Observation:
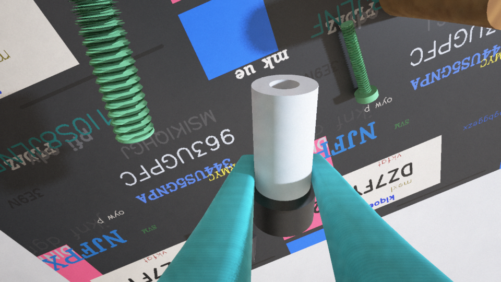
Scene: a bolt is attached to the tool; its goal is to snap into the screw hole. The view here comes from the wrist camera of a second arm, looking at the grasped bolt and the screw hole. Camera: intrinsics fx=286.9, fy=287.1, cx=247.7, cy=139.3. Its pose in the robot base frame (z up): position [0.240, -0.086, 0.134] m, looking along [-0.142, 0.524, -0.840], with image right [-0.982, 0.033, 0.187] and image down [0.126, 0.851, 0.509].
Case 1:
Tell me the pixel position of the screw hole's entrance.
[284, 84]
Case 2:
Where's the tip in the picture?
[136, 135]
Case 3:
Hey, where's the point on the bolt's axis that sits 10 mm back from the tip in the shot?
[116, 73]
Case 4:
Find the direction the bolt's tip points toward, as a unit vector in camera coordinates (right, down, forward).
[0.09, 0.87, 0.48]
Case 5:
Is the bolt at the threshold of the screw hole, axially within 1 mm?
yes
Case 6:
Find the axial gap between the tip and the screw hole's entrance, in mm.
0.3
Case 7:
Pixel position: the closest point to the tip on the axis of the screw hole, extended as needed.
[284, 83]
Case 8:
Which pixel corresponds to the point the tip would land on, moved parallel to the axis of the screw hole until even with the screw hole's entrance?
[136, 136]
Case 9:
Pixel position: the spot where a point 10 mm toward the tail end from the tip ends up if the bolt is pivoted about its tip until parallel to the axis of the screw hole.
[119, 72]
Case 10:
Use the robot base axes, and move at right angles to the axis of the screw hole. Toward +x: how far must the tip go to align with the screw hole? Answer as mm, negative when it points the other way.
-29.8
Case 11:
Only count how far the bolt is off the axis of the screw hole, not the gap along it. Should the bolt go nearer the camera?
No
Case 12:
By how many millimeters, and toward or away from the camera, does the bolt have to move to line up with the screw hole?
20.2 mm away from the camera.
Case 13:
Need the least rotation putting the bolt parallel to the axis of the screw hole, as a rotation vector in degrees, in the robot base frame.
[-1, 0, -3]
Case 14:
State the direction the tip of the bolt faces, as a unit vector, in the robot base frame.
[-0.05, 1.00, 0.06]
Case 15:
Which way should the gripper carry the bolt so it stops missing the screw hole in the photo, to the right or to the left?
It should carry it to the right.
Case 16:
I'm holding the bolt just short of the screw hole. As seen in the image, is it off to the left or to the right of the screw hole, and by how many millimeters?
To the left, 28.3 mm
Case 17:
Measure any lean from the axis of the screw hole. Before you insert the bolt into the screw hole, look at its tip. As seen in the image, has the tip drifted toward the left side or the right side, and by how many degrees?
The right side, 3 degrees
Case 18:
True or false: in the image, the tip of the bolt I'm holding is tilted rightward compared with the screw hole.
True
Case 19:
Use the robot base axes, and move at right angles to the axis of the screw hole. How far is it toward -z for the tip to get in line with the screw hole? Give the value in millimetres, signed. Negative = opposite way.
17.9
